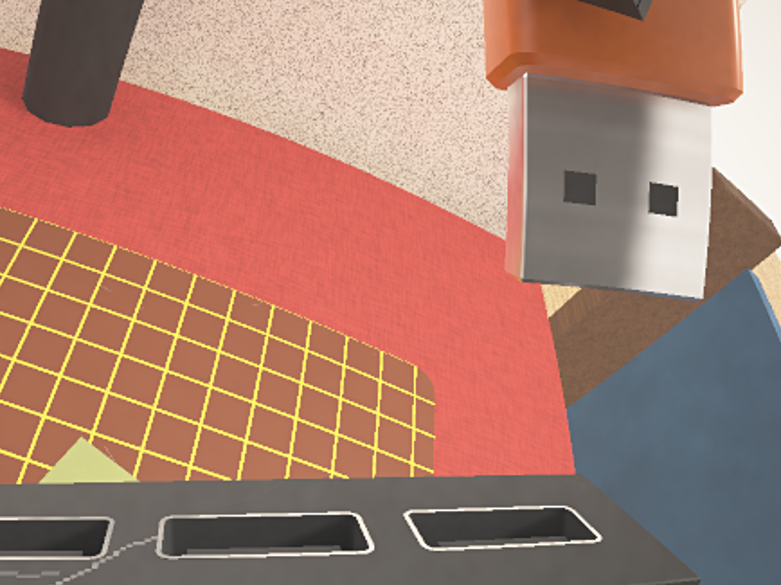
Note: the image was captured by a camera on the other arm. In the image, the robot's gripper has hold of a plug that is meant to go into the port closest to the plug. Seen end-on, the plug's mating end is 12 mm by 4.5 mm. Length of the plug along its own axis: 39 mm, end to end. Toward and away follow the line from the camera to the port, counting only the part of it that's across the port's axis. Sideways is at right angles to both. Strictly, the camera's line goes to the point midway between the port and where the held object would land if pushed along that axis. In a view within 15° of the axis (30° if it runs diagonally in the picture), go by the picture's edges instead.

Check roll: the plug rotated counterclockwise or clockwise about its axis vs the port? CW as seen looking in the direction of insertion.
clockwise

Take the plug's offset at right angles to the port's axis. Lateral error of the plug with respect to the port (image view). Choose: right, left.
Right

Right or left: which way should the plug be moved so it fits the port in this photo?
left

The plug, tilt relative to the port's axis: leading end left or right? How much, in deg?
right, 1°

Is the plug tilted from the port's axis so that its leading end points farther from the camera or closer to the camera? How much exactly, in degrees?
farther, 1°

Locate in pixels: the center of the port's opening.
[504, 526]

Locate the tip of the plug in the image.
[603, 286]

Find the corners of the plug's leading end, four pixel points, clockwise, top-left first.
[503, 273], [674, 291], [704, 302], [519, 282]

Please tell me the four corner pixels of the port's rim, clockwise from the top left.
[406, 513], [567, 507], [600, 540], [427, 549]

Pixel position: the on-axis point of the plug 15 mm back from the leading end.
[609, 43]

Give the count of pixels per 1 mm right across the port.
14.6

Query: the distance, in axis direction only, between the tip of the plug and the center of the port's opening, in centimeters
1.64 cm

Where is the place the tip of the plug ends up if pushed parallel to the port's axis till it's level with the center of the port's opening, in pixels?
[564, 531]

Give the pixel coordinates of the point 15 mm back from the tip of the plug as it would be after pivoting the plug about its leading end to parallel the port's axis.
[613, 44]
